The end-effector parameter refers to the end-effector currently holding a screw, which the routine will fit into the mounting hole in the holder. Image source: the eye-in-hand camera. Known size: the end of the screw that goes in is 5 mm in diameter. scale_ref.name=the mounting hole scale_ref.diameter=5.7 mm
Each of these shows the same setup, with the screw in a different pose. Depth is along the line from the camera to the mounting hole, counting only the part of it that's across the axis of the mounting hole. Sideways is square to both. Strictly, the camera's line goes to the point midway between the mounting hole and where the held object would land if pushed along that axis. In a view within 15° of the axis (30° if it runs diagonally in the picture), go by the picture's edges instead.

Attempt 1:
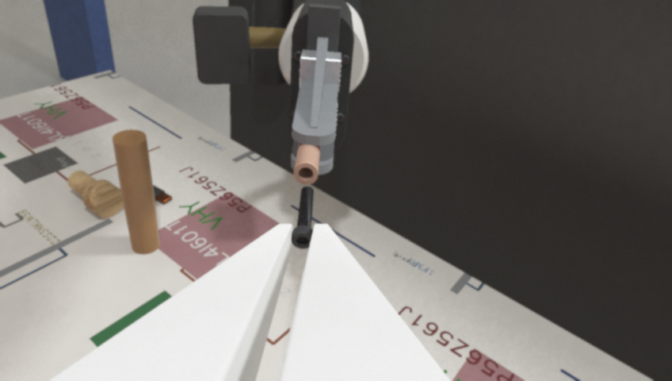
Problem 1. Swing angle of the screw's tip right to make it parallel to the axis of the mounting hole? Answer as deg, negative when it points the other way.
1

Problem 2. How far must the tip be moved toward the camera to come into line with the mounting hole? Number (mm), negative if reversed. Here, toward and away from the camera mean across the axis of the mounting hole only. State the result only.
5.5

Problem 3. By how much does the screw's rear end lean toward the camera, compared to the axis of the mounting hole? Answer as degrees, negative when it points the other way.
-6

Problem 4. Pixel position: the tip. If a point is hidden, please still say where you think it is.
(307, 190)

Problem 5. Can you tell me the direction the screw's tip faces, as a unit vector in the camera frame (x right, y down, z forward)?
[0.00, -0.57, 0.82]

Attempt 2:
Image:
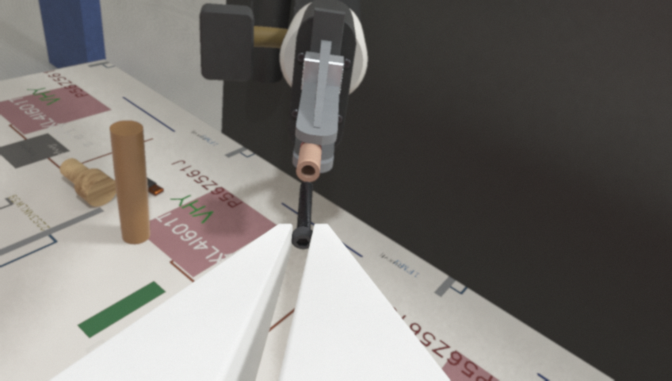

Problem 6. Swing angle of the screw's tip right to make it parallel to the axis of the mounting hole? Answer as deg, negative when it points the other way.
2

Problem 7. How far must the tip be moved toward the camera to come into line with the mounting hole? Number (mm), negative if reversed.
0.2

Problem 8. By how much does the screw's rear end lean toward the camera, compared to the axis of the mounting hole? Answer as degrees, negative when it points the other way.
-12

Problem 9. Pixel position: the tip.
(306, 186)

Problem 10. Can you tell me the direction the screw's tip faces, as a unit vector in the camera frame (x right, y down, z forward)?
[-0.01, -0.65, 0.76]

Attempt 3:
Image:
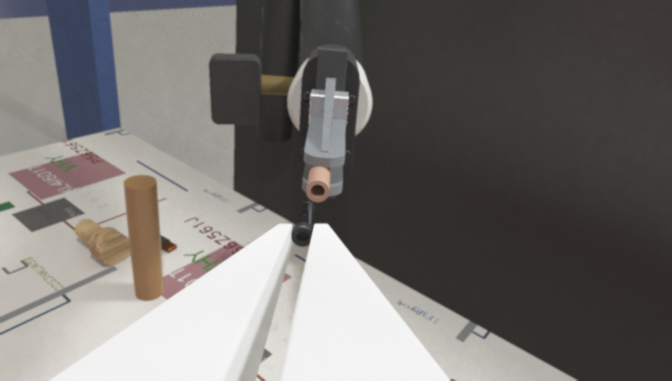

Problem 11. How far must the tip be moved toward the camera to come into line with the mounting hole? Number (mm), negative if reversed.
3.8

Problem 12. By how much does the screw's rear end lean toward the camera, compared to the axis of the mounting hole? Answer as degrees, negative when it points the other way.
4

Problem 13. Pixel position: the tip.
(307, 207)

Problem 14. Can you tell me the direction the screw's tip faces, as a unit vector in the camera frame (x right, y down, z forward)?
[0.00, -0.30, 0.95]

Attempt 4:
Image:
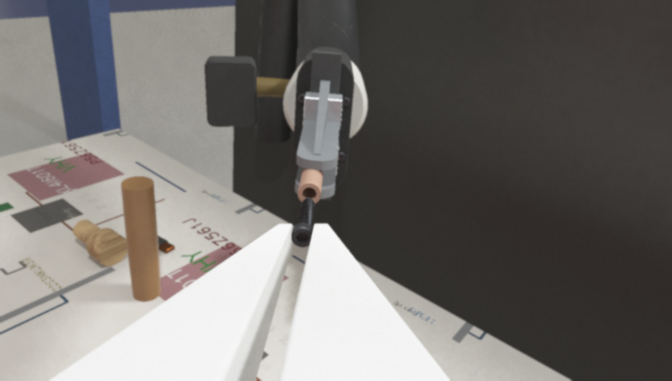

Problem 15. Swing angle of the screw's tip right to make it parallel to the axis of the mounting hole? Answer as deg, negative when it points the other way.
0

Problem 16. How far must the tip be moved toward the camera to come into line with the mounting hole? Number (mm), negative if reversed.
0.2

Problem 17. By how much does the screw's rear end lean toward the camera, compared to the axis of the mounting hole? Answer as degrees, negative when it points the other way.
0

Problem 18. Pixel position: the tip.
(308, 203)

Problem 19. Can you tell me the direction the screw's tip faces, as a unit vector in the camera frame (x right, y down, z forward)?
[0.01, -0.36, 0.93]

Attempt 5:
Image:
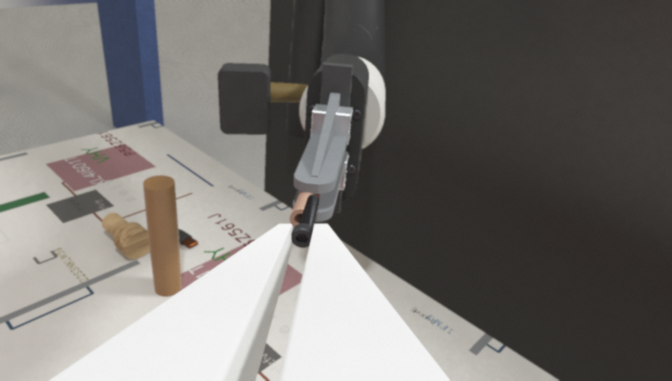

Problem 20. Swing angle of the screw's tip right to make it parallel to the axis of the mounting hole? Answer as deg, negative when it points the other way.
1

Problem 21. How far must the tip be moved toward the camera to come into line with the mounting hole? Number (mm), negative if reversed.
-10.8

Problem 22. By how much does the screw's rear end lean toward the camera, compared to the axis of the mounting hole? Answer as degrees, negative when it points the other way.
-2

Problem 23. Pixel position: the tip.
(313, 199)

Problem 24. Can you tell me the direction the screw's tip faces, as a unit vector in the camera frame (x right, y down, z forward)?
[0.08, -0.42, 0.90]

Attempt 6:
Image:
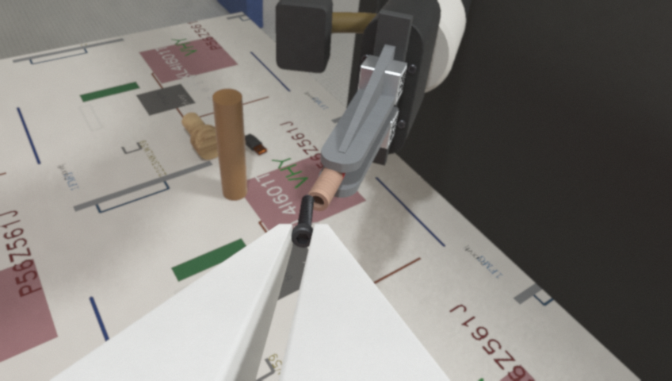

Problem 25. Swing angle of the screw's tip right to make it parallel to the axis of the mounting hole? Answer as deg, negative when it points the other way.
11

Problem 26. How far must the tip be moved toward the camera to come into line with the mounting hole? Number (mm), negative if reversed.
-2.5

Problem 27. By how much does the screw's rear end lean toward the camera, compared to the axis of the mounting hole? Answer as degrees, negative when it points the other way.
18

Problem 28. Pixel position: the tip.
(307, 200)

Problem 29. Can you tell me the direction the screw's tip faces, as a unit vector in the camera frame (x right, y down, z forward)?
[0.00, -0.41, 0.91]

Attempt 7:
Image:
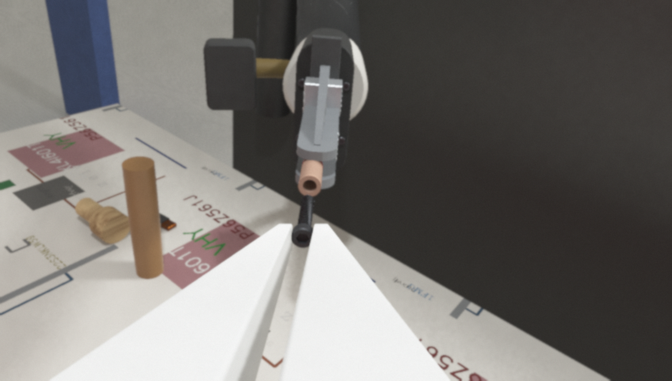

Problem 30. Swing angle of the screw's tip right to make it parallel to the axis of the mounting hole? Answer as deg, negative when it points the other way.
0

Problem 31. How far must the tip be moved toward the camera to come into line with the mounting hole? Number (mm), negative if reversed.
0.0

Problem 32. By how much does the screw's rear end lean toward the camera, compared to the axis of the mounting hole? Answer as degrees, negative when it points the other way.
0

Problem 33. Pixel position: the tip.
(307, 200)

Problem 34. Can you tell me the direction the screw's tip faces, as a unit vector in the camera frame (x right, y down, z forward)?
[0.00, -0.41, 0.91]

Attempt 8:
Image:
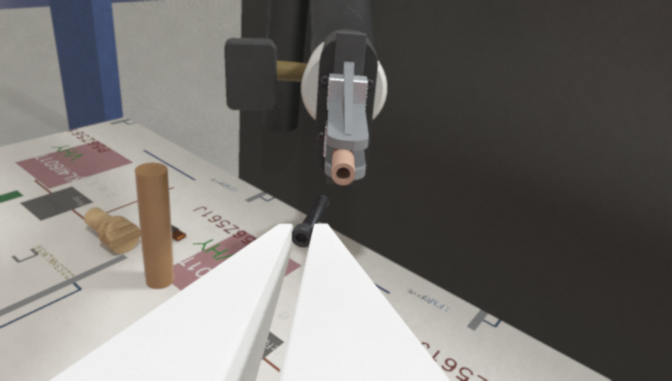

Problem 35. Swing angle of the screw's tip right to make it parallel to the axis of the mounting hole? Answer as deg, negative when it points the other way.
-12

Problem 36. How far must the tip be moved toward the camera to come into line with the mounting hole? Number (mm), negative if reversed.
8.1

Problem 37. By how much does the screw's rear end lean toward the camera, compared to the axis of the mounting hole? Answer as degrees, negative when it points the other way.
-3

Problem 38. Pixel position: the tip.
(322, 201)

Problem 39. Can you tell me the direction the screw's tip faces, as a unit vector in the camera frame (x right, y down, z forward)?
[0.21, -0.40, 0.89]
